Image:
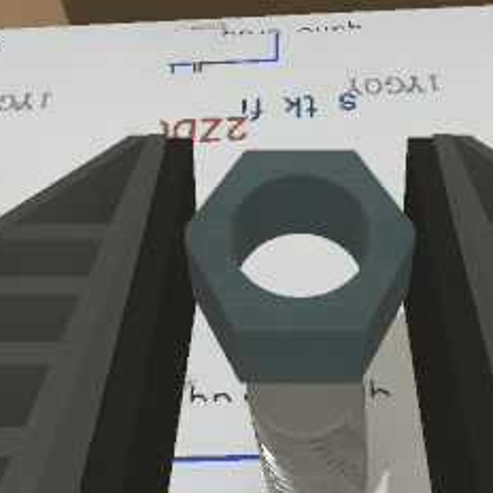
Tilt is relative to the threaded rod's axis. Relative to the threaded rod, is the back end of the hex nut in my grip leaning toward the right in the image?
Yes

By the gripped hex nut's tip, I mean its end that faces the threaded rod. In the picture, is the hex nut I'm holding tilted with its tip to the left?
Yes

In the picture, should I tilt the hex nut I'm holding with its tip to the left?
No

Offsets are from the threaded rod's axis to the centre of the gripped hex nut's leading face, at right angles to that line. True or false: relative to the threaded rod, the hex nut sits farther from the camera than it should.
True
